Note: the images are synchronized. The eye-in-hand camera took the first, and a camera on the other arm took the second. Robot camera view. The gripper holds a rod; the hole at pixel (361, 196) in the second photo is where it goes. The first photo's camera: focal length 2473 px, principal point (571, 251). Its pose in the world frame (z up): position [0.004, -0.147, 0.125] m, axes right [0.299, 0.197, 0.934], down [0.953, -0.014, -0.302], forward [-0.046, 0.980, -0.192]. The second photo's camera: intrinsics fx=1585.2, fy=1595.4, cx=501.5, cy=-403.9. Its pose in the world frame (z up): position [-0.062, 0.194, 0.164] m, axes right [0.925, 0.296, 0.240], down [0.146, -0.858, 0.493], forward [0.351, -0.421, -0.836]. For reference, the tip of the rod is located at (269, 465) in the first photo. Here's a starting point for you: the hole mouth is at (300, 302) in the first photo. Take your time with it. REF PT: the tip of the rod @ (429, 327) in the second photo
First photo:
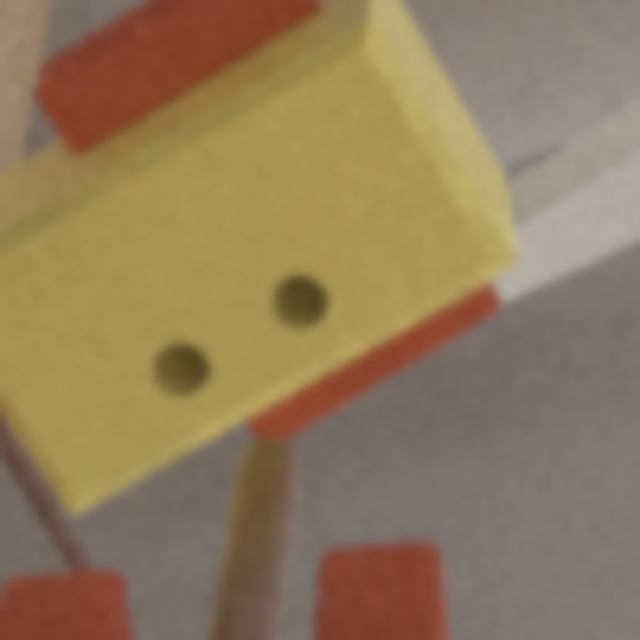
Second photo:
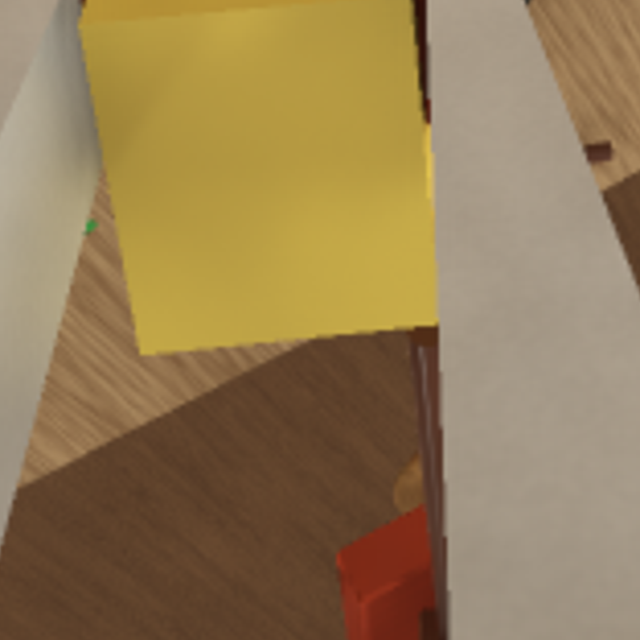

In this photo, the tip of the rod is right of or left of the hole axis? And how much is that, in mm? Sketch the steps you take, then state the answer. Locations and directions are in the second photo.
Tip at (429, 327), hole at (361, 196)
Gap along the axis ≈ 23.4 mm
Pushed straight in, it lands at (412, 156)
Its miss has a component of 55.6 px right
Scale that way ≈ 9.82 px/mm
Offset = 55.6 / 9.82 = 5.7 mm
=> right, 5.7 mm
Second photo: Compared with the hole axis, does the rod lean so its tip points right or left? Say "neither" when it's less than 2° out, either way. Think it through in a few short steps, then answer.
Tip at (429, 327)
20 mm back along its center line: (442, 461)
If it were straight, that would be at (442, 461)
The difference has a component of 0.0 px left
At about 8.81 px/mm, that's 0.0 / 8.81 = 0.0 mm
Its rear end leans asin(0.0 / 20) = 0° that way
=> neither
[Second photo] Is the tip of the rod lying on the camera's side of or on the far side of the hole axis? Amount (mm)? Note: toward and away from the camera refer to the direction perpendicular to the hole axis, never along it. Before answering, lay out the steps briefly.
The second photo: tip at (429, 327), hole at (361, 196)
The first photo: tip at (269, 465), hole at (300, 302)
Let g be the gap along the axis, d the offset away from the second photo's camera, and s the offset to the right in the second photo
s ≈ 5.7 mm
In the second photo it looks 14.4 mm out along the axis: 0.75 g - 0.66 d + 0.01 s = 14.4
In the first photo it looks -0.6 mm across the axis (right is positive): -0.82 d + 0.57 s = -0.6
Solving: g = 23.3 mm, d = 4.7 mm
=> far side, 4.7 mm
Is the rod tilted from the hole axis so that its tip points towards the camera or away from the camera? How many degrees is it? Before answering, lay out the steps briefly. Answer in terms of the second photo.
Tip at (429, 327)
20 mm back along its center line: (442, 461)
If it were straight, that would be at (442, 461)
The difference has a component of 0.0 px towards the camera
At about 7.61 px/mm, that's 0.0 / 7.61 = 0.0 mm
Its rear end leans asin(0.0 / 20) = 0° that way
=> 0°
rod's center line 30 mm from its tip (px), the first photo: (247, 611)
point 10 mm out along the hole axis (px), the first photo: (295, 335)
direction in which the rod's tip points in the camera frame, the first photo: [-0.07, -0.27, 0.96]
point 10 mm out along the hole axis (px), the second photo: (370, 273)
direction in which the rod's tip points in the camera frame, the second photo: [-0.06, -0.93, -0.37]
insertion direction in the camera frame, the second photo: [-0.06, -0.93, -0.37]
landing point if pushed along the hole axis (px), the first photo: (282, 376)
